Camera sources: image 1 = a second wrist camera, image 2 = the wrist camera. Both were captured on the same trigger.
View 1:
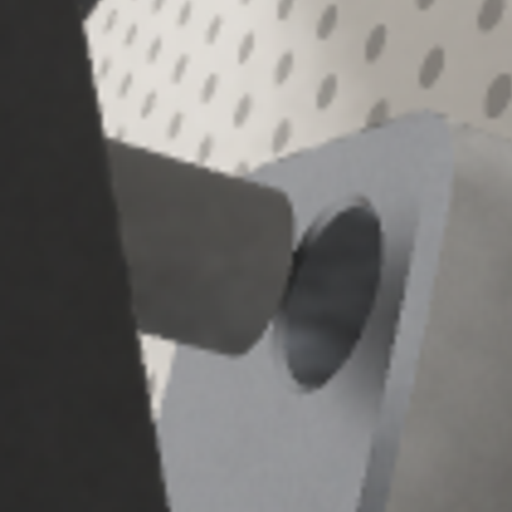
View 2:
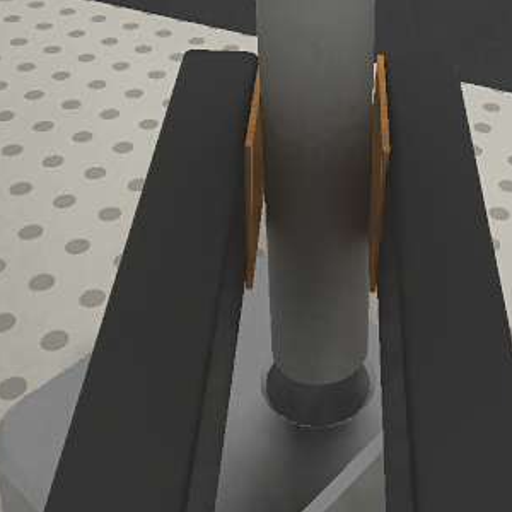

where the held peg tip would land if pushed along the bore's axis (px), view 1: (324, 296)
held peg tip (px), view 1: (253, 272)
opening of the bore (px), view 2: (318, 378)

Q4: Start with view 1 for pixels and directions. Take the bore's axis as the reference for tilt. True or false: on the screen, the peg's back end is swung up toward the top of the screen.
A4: False

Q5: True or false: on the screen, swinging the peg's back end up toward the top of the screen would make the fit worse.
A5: False
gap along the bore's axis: 6.8 mm
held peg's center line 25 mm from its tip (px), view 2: (318, 207)
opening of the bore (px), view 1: (324, 293)
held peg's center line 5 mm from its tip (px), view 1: (197, 256)
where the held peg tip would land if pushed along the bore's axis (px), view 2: (318, 379)
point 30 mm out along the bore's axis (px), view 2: (327, 216)
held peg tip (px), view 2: (320, 345)
